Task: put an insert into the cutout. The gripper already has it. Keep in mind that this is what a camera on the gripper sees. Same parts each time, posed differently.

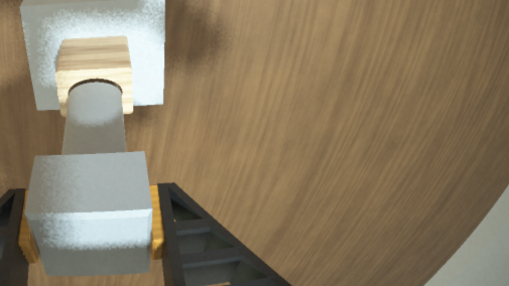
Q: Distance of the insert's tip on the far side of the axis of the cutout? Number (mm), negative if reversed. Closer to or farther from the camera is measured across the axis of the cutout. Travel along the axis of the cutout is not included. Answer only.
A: 0.0

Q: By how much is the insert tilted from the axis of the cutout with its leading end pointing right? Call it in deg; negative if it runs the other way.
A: 0.0

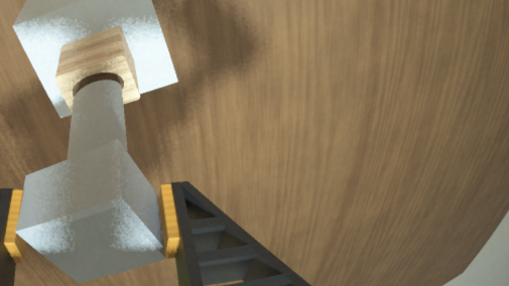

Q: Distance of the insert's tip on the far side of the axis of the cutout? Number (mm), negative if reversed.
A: 0.0

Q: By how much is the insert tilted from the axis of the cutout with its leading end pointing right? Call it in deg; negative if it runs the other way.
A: 0.0

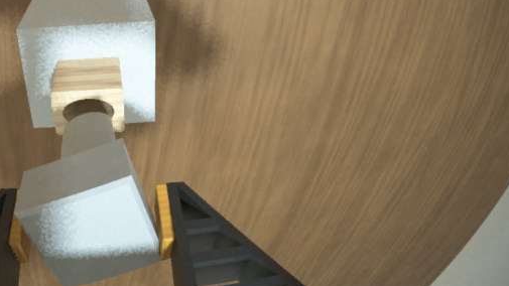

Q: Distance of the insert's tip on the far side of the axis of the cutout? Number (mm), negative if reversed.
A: 2.7

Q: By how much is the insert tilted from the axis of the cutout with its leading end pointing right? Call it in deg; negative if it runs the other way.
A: -1.9

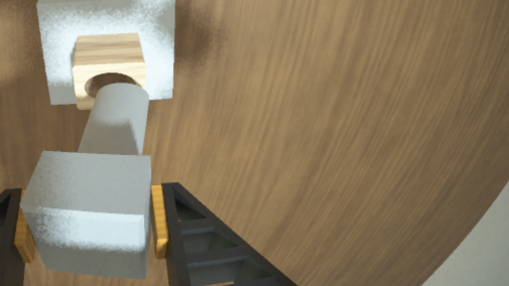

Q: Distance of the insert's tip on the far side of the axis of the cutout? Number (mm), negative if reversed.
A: -1.6

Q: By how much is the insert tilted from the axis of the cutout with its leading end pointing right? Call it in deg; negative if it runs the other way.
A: 10.2

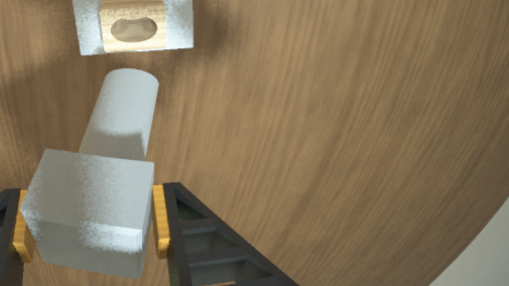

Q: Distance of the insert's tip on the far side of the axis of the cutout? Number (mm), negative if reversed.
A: 3.2

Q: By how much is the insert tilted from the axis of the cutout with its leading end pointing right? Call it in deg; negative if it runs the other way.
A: 10.1

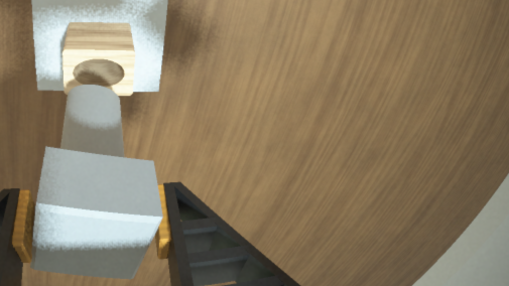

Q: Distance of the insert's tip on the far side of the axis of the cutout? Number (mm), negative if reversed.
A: 3.2

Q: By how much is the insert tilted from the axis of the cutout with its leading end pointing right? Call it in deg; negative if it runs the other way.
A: 0.0
